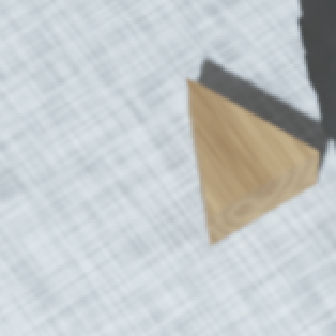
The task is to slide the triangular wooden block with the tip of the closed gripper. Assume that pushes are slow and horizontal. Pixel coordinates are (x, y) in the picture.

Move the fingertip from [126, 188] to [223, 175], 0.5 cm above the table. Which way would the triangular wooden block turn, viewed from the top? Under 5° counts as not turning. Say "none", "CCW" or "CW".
none
